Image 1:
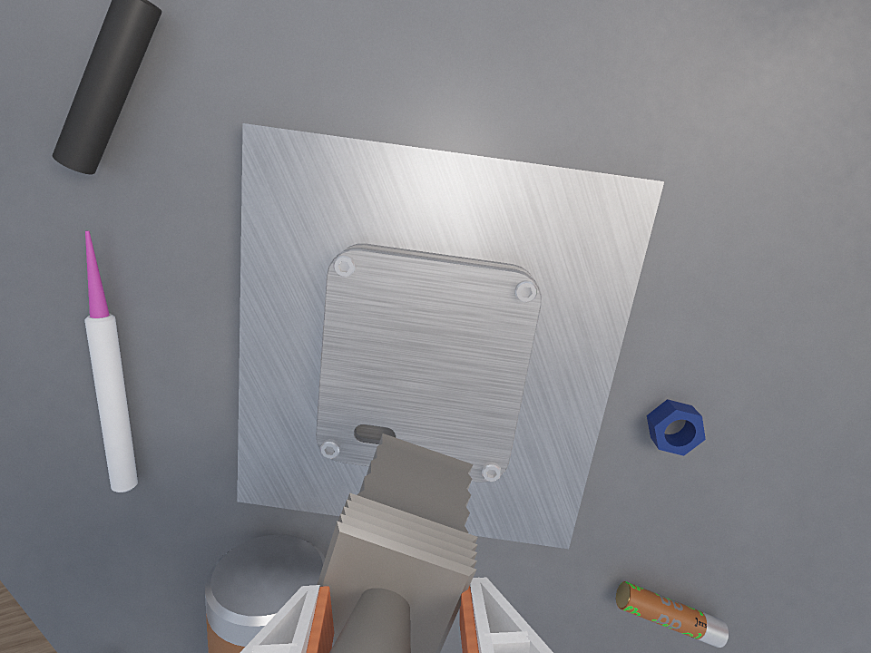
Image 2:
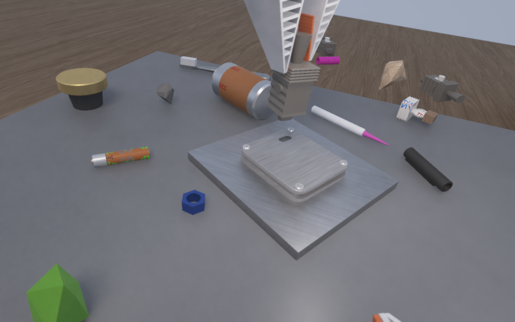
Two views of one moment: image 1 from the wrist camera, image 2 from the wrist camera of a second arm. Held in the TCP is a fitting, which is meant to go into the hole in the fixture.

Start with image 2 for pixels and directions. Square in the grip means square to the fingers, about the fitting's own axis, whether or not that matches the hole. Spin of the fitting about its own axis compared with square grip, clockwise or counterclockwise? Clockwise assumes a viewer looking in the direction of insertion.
Clockwise

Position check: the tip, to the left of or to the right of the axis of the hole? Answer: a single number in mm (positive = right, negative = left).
-3.2

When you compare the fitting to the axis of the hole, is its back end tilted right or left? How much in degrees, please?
Right, 2°

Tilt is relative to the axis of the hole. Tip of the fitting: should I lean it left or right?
Right.

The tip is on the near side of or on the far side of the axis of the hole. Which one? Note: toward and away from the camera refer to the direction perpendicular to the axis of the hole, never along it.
Near side

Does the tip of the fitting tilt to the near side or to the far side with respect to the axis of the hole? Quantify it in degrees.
Near side, 3°

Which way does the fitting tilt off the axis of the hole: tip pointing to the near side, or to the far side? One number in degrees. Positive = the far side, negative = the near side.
-3

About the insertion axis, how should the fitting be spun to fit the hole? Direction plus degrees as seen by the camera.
CCW 10°

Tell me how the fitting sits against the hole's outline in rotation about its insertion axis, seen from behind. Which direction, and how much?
Clockwise, 10 degrees
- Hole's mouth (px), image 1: x=374, y=435
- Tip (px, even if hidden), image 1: x=419, y=466
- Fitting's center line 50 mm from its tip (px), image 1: x=381, y=619
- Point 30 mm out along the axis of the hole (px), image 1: x=357, y=489
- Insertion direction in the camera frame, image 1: [0.05, -0.31, 0.95]
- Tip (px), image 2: x=284, y=118
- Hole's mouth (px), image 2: x=285, y=138
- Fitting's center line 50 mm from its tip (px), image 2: x=297, y=57
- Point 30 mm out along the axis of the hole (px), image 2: x=290, y=108
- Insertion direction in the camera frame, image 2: [-0.10, 0.81, 0.59]
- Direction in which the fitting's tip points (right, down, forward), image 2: [-0.14, 0.82, 0.55]
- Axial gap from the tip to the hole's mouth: 29.5 mm
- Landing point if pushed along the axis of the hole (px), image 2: x=279, y=148
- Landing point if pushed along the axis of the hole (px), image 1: x=426, y=416

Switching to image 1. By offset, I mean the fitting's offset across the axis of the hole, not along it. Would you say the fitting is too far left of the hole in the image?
No

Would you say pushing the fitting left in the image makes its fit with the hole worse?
No
